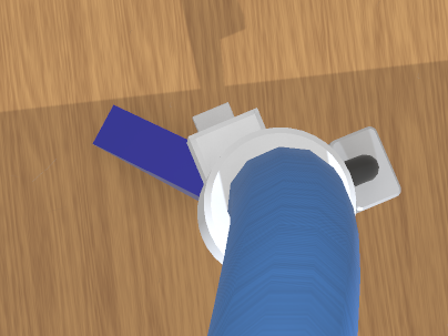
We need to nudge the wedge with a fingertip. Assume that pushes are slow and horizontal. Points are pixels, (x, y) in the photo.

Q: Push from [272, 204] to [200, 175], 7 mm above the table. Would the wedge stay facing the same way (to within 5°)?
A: Yes
